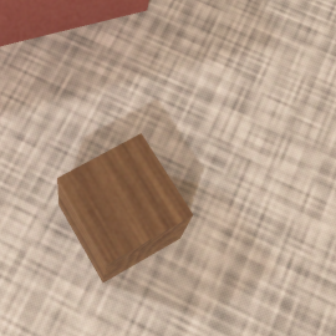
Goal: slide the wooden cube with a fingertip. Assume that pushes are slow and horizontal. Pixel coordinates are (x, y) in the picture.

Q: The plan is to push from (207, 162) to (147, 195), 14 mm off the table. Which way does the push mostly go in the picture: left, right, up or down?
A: left

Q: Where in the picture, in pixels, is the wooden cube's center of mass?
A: (121, 209)

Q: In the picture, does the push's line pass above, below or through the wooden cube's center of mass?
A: Through it

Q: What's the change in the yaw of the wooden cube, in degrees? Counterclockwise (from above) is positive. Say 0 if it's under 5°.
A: 0
